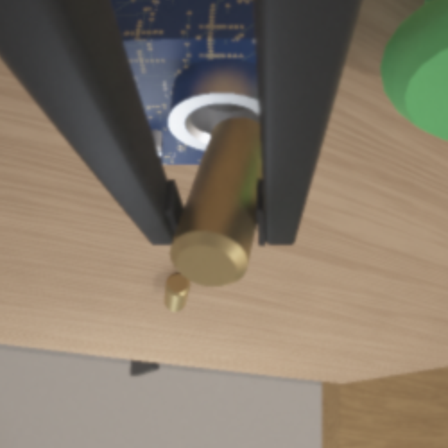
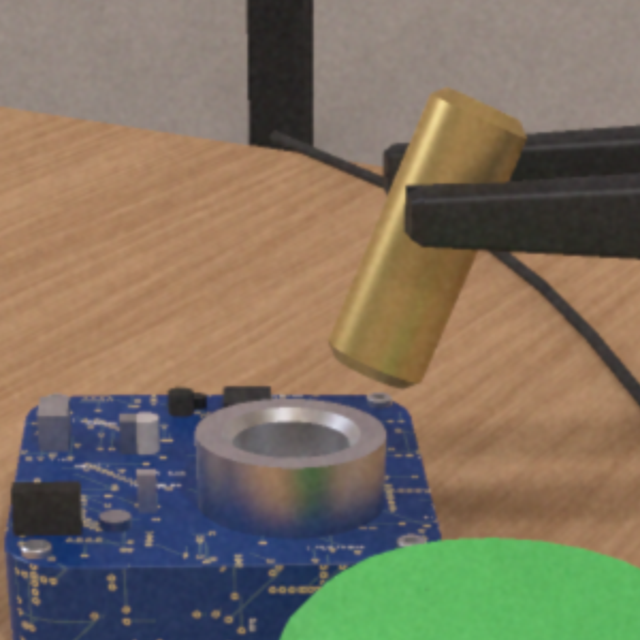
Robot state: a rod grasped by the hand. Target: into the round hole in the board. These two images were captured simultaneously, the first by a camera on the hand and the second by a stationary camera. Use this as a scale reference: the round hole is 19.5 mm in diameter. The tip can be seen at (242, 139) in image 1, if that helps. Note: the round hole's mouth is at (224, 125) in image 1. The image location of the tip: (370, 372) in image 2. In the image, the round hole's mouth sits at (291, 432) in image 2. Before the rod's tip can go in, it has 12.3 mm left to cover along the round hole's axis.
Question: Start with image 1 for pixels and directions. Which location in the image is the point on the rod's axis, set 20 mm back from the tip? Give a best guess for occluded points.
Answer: (228, 187)

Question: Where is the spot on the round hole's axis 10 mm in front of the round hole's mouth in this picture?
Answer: (222, 155)

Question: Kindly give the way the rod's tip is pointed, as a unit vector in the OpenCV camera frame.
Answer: [0.13, -0.82, 0.55]

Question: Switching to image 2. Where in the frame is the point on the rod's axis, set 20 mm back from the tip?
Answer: (419, 256)

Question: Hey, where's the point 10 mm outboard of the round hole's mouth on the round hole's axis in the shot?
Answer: (290, 374)

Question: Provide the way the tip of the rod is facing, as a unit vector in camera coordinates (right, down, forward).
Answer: [-0.41, 0.87, 0.29]

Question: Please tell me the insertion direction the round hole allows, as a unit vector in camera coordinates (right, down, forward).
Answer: [-0.04, 0.86, 0.50]

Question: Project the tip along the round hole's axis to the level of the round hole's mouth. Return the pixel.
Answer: (369, 443)

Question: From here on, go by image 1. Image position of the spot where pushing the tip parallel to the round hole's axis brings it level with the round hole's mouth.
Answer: (244, 100)

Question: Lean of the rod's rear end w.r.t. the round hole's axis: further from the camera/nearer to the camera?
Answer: nearer

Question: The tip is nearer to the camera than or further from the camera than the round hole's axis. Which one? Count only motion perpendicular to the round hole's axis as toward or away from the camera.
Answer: nearer
